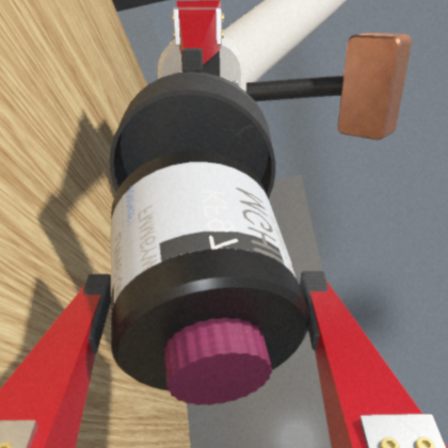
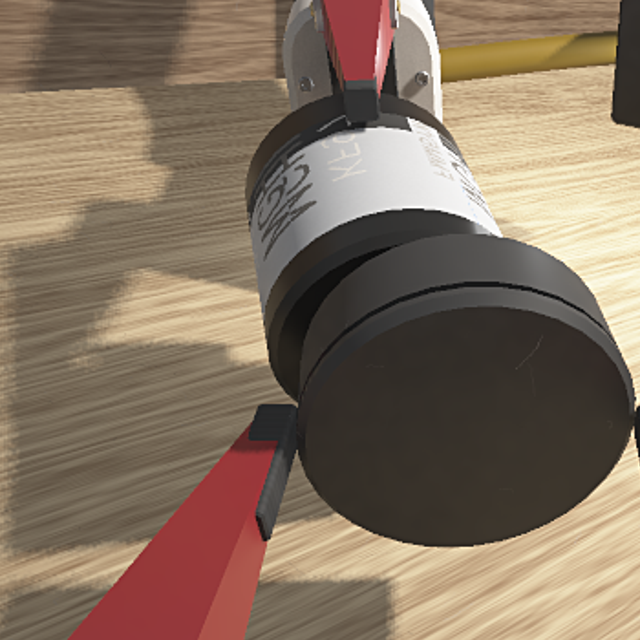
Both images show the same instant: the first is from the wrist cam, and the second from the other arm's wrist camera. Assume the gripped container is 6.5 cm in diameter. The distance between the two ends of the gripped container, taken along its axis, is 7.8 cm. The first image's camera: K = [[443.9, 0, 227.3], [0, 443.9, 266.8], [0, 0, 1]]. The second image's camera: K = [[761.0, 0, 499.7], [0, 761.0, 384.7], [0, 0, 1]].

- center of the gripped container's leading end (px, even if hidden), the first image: [190, 214]
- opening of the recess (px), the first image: [193, 174]
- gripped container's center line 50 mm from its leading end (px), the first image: [207, 308]
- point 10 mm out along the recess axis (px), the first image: [192, 185]
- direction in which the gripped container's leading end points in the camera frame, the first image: [-0.17, -0.74, 0.65]
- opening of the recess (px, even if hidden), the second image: [459, 371]
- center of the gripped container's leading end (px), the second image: [406, 344]
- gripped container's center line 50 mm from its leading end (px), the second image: [368, 223]
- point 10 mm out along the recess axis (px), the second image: [454, 345]
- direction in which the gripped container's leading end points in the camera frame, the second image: [0.29, 0.72, -0.63]
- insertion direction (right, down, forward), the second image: [0.16, 0.63, -0.76]
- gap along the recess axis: 14 mm
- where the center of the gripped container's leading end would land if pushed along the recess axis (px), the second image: [410, 380]
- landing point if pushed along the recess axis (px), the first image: [192, 196]
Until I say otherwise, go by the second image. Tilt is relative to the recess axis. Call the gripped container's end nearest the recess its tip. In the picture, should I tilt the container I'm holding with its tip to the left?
Yes
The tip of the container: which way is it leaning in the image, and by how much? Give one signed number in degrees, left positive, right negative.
-8°
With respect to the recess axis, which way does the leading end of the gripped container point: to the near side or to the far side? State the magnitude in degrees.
far side, 10°
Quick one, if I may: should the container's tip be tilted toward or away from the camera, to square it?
Toward
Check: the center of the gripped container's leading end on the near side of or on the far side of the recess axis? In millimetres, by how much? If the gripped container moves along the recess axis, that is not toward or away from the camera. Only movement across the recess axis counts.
0 mm
